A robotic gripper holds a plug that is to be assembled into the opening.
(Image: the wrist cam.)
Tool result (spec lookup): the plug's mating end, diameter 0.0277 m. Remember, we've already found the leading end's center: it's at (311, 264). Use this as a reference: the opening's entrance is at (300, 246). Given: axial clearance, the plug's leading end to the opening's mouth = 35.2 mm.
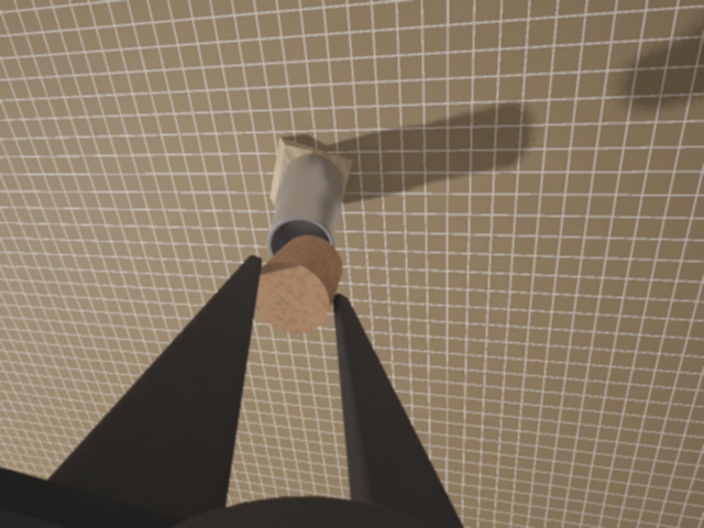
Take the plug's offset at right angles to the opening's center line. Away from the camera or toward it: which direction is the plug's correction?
Away from the camera.
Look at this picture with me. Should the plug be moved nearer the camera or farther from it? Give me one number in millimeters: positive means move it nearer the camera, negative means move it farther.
-13 mm
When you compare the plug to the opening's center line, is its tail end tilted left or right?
Left
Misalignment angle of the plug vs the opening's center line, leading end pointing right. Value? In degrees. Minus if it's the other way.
13
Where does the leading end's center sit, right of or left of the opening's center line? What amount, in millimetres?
6 mm right
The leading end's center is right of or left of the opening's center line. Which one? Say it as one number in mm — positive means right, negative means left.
6
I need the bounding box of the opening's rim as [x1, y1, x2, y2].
[270, 220, 330, 271]
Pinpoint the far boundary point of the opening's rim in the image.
(296, 271)
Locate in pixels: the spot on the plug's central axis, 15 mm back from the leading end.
(300, 282)
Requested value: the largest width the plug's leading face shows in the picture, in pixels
64
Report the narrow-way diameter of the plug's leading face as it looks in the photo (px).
53
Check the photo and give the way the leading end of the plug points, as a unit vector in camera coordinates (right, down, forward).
[0.23, -0.45, 0.86]
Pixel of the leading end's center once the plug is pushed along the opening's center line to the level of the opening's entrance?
(317, 223)
